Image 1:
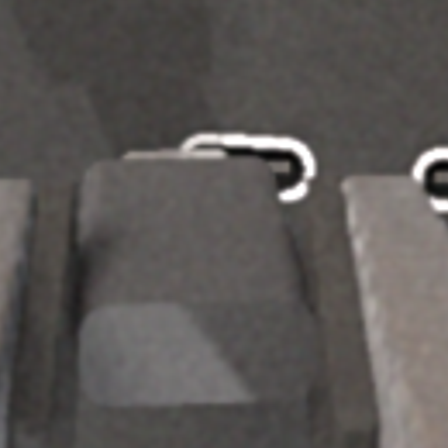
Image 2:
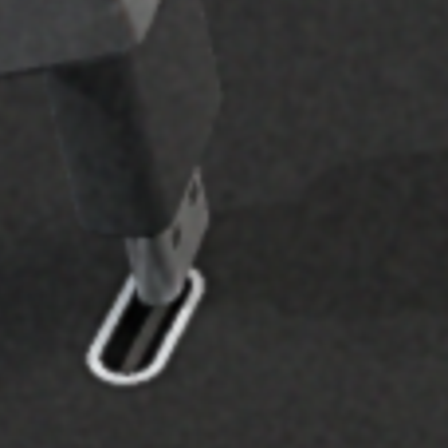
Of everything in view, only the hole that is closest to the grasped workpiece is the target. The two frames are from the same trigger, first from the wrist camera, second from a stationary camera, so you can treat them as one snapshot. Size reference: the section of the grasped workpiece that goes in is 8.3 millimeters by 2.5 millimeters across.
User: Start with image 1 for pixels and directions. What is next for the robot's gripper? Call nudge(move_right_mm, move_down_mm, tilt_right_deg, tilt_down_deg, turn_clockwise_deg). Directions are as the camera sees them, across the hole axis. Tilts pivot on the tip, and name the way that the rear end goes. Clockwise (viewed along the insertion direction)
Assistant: nudge(5.1, 0.2, -1, -5, 5)
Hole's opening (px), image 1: (244, 167)
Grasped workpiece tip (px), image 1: (175, 166)
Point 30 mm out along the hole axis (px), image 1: (277, 272)
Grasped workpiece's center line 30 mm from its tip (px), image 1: (194, 322)
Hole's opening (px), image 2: (146, 321)
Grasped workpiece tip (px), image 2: (174, 258)
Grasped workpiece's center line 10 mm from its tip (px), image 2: (142, 122)
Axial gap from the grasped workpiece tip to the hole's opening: 0.3 mm
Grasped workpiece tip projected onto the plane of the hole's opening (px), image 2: (174, 262)
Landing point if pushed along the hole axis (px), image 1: (175, 165)
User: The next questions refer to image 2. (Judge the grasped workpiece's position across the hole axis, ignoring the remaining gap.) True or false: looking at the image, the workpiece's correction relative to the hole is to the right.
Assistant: False
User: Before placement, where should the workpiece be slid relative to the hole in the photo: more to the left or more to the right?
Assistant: It should be slid more to the left.
